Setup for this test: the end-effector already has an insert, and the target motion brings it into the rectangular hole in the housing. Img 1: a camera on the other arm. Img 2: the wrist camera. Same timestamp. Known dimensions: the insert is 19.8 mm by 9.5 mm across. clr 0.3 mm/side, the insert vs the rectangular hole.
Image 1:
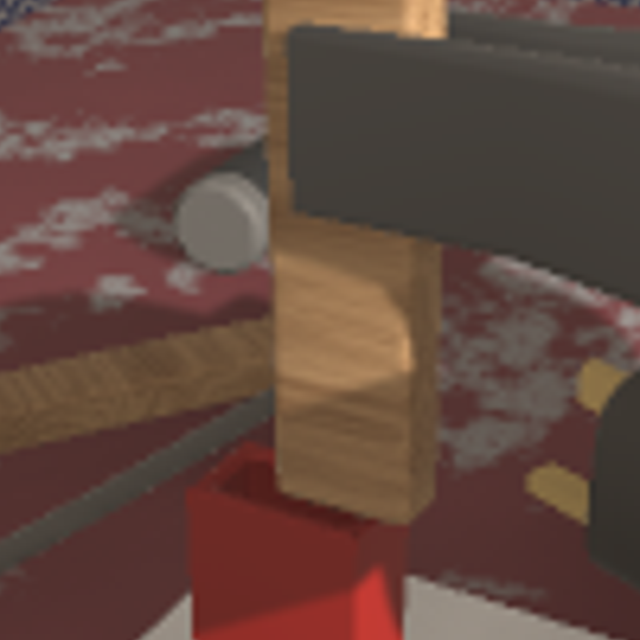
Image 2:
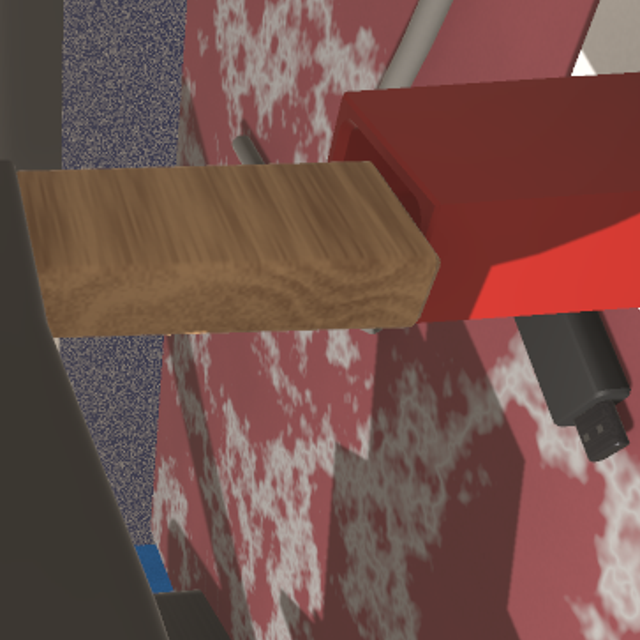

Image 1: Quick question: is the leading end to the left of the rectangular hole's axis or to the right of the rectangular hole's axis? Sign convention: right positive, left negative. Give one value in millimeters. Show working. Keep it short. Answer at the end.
Leading end at (356, 497), rectangular hole at (298, 486)
Gap along the axis ≈ 0.5 mm
Pushed straight in, it lands at (356, 501)
Its miss has a component of 57.7 px right
Scale that way ≈ 7.56 px/mm
Offset = 57.7 / 7.56 = 7.6 mm
Final answer: 7.6
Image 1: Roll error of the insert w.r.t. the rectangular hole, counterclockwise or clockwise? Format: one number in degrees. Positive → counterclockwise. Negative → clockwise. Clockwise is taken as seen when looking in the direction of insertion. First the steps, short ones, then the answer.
Across its leading end, its midline runs from (297, 481) to (417, 514)
Matched to the rectangular hole, that would run from (296, 482) to (417, 513)
So it's rolled about 1° clockwise
Final answer: -1
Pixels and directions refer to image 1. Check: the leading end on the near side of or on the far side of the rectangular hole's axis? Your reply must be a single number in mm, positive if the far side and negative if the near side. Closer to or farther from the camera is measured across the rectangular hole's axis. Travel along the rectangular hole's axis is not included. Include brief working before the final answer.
Image 1: leading end at (356, 497), rectangular hole at (298, 486)
Image 2: leading end at (396, 240), rectangular hole at (369, 203)
Let g be the gap along the axis, d the offset away from image 1's camera, and s the offset to the right in image 1
s ≈ 7.6 mm
In image 1 it looks -1.5 mm out along the axis: 0.86 g + 0.52 d - 0.01 s = -1.5
In image 2 it looks 4.2 mm across the axis (down is positive): -1.0 d + 0.09 s = 4.2
Solving: g = 0.5 mm, d = -3.5 mm
Final answer: -3.5
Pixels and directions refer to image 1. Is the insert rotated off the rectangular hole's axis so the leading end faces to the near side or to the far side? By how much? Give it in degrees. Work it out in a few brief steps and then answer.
If it were straight, the insert would be seen about 59° from end-on
It's seen about 61° from end-on
Its back end leans 61 - 59 = 2° to the far side, so its leading end points to the near side
Final answer: near side, 2°
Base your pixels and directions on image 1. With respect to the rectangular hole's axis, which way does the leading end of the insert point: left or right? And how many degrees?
right, 1°
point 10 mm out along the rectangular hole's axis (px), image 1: (298, 420)
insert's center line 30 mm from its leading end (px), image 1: (355, 284)
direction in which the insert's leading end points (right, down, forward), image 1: [0.03, 0.80, 0.59]
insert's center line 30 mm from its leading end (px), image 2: (120, 248)
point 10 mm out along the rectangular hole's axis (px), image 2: (283, 209)
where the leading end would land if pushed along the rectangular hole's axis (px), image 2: (401, 240)
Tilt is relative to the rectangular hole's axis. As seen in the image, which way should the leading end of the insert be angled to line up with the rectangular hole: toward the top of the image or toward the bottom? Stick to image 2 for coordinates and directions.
top
